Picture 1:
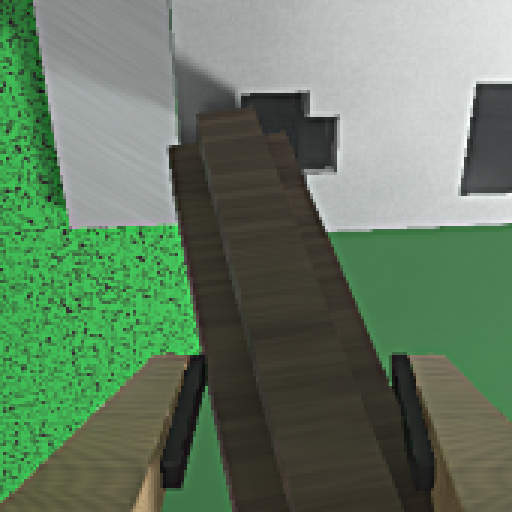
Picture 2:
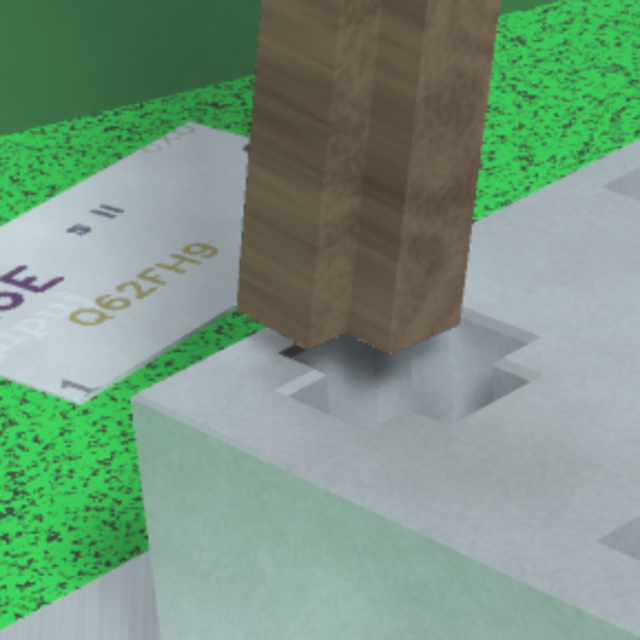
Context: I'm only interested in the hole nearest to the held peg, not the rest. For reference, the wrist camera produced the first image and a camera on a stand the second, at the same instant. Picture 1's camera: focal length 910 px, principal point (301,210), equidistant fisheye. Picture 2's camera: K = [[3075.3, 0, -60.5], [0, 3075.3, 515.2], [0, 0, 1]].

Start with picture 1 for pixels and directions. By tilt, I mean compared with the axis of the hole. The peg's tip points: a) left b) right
a
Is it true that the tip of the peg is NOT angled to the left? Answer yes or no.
no
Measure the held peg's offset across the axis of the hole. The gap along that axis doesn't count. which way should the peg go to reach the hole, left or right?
right
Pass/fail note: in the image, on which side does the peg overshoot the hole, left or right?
Left
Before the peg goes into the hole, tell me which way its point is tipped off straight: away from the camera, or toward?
Away
